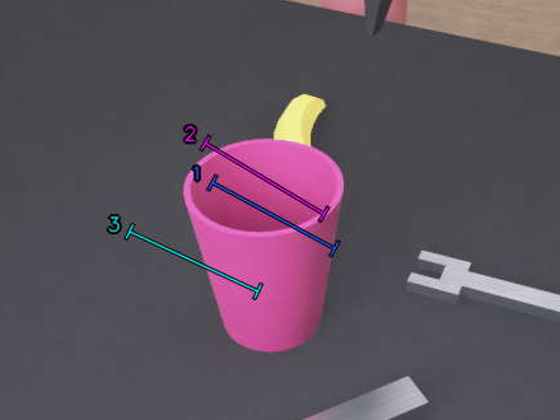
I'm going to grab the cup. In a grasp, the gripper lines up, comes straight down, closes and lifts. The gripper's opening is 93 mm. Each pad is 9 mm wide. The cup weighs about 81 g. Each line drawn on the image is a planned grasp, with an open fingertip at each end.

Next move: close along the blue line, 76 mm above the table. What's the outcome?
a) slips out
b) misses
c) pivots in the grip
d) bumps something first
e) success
e
